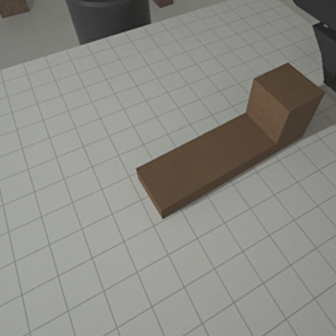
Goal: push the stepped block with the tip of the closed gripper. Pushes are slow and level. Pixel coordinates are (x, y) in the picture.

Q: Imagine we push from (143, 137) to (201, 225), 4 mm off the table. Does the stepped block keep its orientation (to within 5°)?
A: No.
